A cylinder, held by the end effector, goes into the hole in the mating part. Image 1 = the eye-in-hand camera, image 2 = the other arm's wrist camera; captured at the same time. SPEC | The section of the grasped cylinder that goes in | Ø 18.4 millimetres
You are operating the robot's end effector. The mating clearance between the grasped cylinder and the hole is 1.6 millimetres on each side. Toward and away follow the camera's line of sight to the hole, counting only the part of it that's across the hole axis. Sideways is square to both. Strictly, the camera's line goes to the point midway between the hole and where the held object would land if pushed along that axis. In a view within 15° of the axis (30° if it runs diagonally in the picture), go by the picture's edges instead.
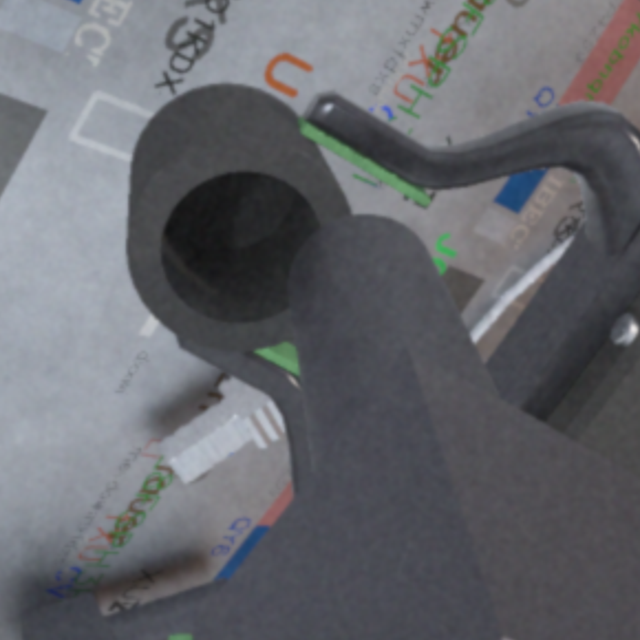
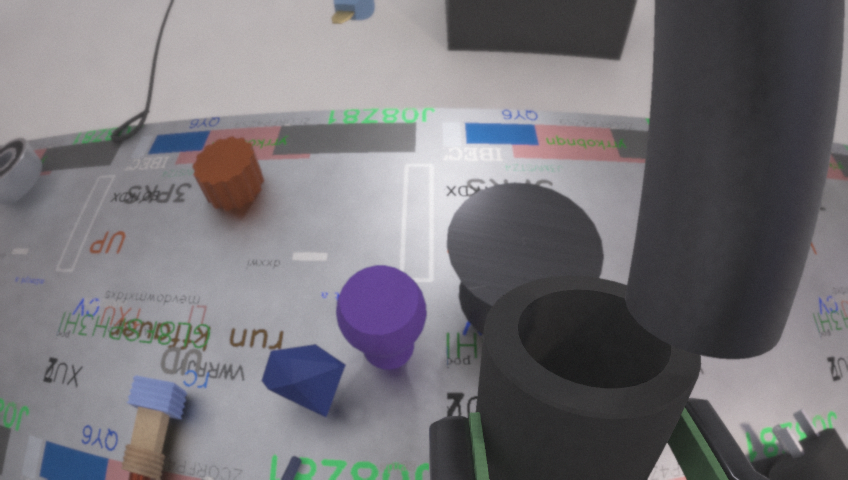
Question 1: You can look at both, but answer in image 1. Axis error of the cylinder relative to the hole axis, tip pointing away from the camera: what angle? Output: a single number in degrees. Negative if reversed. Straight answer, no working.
2

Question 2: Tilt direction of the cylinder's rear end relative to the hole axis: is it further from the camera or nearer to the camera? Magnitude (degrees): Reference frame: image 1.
nearer, 2°

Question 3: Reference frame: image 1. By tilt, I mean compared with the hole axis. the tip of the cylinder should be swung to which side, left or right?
left

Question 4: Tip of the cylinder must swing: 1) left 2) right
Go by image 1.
1

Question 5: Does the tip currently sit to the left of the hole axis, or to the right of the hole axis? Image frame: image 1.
right

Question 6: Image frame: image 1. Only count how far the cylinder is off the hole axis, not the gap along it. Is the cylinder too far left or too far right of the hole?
right
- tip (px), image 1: [362, 284]
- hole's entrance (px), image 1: [242, 249]
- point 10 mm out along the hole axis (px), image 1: [249, 279]
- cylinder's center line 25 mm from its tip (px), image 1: [391, 381]
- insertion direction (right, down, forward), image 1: [0.02, -0.36, 0.93]
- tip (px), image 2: [705, 308]
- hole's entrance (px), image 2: [596, 332]
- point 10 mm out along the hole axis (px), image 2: [610, 269]
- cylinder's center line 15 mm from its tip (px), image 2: [734, 172]
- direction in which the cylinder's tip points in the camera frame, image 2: [0.02, 0.92, 0.40]
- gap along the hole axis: 12 mm
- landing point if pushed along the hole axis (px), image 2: [673, 389]
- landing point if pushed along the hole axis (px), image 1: [345, 248]
